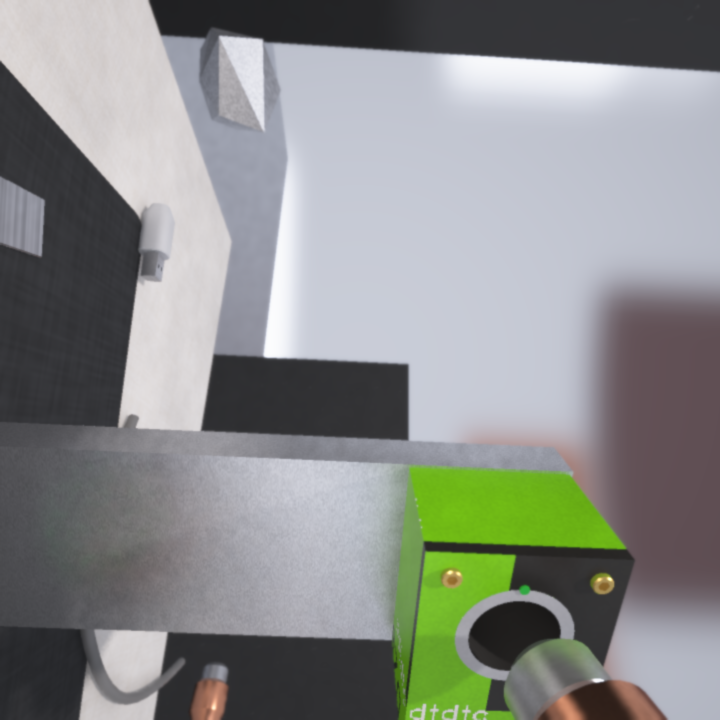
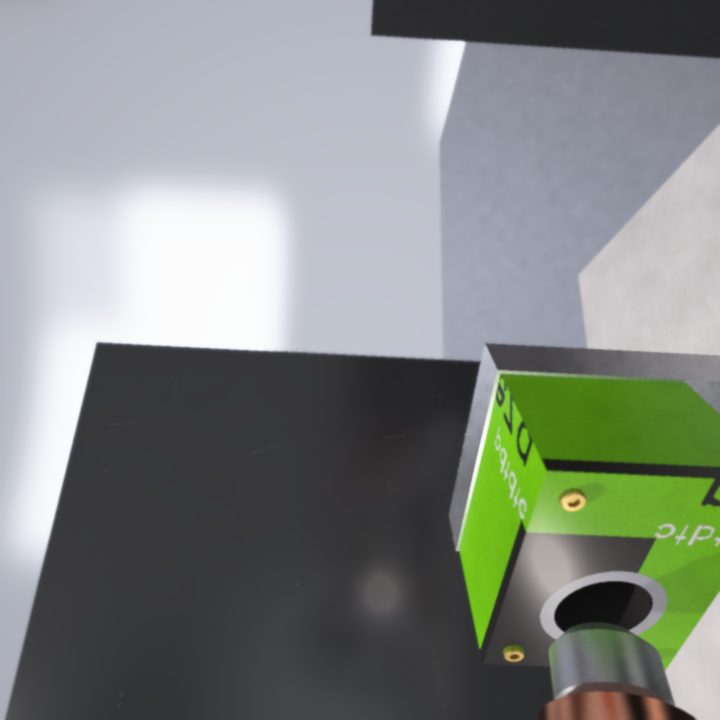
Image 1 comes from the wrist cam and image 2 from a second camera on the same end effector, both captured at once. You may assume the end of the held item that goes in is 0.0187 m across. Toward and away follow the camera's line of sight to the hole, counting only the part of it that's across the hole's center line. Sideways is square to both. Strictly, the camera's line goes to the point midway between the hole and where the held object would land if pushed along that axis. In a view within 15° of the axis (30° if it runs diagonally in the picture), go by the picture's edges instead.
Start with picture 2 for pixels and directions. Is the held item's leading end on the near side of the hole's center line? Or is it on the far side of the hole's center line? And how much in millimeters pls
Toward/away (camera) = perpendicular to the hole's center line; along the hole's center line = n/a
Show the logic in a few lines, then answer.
Picture 2: tip at [600, 642], hole at [602, 611]
Picture 1: tip at [541, 666], hole at [514, 636]
Let g be the gap along the axis, d the offset away from picture 2's camera, and s the offset to the right in picture 2
s ≈ -2.8 mm
In picture 2 it looks 4.6 mm out along the axis: 0.87 g + 0.49 d + 0.01 s = 4.6
In picture 1 it looks 5.9 mm out along the axis: 0.78 g - 0.63 d + 0.07 s = 5.9
Solving: g = 6.3 mm, d = -1.8 mm
Answer: 1.8 mm to the near side

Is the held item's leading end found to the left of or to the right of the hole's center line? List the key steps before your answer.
Tip at [600, 642], hole at [602, 611]
Gap along the axis ≈ 6.4 mm
Pushed straight in, it lands at [586, 609]
Its miss has a component of 14.7 px left
Scale that way ≈ 5.23 px/mm
Offset = 14.7 / 5.23 = 2.8 mm
Answer: left

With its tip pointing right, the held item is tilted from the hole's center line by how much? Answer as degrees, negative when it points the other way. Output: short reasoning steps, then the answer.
Tip at [600, 642]
10 mm back along its center line: [612, 702]
If it were straight, that would be at [625, 702]
The difference has a component of 12.1 px left
At about 6.14 px/mm, that's 12.1 / 6.14 = 2.0 mm
Its back end leans asin(2.0 / 10) = 12° that way, so its tip points right
Answer: 12
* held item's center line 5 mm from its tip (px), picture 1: [556, 690]
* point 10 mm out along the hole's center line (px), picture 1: [531, 683]
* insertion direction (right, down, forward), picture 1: [-0.01, -0.32, 0.95]
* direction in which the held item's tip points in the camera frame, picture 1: [-0.20, -0.26, 0.95]
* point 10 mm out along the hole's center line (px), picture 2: [626, 663]
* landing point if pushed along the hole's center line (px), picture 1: [530, 638]
